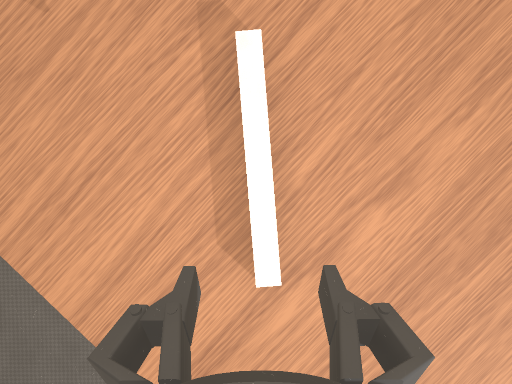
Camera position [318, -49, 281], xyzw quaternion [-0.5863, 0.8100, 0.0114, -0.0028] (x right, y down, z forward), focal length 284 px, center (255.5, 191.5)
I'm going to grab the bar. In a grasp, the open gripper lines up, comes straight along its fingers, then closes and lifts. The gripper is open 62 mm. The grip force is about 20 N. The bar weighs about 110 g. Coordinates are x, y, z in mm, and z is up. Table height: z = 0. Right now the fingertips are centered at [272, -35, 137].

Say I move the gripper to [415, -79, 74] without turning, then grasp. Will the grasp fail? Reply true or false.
true
